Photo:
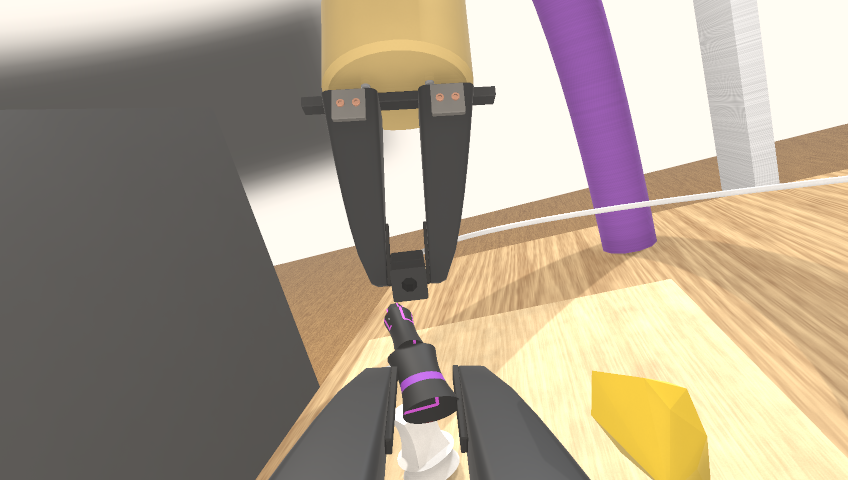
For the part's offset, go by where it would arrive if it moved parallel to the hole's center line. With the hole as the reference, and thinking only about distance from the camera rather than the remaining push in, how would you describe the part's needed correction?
Further from the camera

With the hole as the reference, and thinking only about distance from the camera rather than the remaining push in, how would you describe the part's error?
Closer to the camera than the target

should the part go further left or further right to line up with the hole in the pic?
further right

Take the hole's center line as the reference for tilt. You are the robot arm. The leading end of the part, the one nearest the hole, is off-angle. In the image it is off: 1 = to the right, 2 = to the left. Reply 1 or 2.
2

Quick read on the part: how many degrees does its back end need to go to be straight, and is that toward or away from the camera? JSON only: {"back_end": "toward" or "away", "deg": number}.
{"back_end": "away", "deg": 2}

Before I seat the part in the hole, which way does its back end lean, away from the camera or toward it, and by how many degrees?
Toward the camera, by 2 degrees.
